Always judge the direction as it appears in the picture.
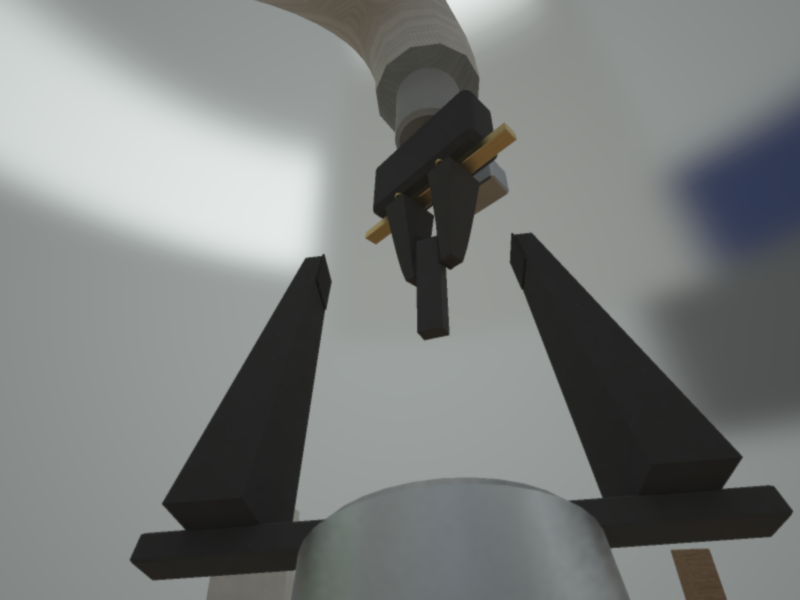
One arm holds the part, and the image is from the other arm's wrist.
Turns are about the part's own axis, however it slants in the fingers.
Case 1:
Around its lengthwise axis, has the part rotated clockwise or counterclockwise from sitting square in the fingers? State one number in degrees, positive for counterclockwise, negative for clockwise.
-22
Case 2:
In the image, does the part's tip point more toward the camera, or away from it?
toward
